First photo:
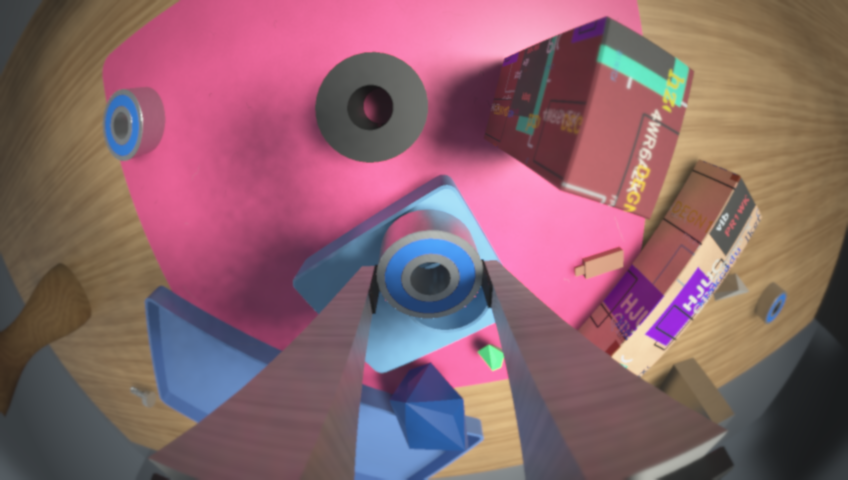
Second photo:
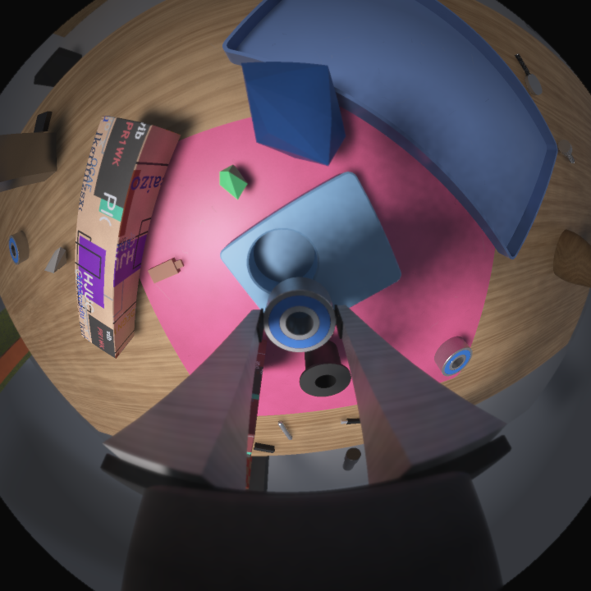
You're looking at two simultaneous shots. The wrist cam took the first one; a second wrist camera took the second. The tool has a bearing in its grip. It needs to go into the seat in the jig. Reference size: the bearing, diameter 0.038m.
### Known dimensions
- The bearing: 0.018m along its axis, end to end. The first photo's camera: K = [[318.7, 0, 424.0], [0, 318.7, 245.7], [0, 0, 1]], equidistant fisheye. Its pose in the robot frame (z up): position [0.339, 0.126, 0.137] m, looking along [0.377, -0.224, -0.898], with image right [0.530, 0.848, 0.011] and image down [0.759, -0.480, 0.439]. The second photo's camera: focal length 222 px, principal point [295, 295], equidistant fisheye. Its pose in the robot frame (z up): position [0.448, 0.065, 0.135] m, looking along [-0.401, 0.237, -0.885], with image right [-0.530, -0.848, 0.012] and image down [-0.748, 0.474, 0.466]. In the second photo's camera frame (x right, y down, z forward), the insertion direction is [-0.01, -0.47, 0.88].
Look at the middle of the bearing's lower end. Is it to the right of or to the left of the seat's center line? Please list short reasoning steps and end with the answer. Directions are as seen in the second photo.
Leading end at [299, 307], seat at [282, 264]
Gap along the axis ≈ 3.7 mm
Pushed straight in, it lands at [299, 304]
Its miss has a component of 16.9 px right
Scale that way ≈ 1.75 px/mm
Offset = 16.9 / 1.75 = 9.7 mm
Answer: right
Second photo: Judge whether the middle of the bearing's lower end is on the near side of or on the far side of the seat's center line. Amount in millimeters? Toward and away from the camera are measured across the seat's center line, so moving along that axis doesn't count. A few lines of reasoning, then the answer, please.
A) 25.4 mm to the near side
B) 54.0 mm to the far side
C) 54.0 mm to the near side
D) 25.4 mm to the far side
The second photo: leading end at [299, 307], seat at [282, 264]
The first photo: leading end at [428, 253], seat at [448, 299]
Let g be the gap along the axis, d the offset away from the second photo's camera, and s the offset to the right in the second photo
s ≈ 9.7 mm
In the second photo it looks 23.9 mm out along the axis: 0.34 g + 0.93 d - 0.11 s = 23.9
In the first photo it looks -19.3 mm out along the axis: 0.59 g - 0.8 d - 0.13 s = -19.3
Solving: g = 3.9 mm, d = 25.4 mm
Answer: D
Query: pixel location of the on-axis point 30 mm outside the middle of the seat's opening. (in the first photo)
[453, 345]
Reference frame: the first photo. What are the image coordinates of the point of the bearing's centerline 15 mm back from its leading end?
[430, 274]
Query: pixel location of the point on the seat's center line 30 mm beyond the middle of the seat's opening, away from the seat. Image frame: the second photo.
[280, 288]
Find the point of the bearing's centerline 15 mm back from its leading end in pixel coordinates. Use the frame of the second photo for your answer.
[299, 320]
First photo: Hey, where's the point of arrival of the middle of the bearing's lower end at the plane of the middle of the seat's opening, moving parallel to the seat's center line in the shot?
[427, 249]
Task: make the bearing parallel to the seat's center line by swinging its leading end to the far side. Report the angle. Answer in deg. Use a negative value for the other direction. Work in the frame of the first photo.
+3
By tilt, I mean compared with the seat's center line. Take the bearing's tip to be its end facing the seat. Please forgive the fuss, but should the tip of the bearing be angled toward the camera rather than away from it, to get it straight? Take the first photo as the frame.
No
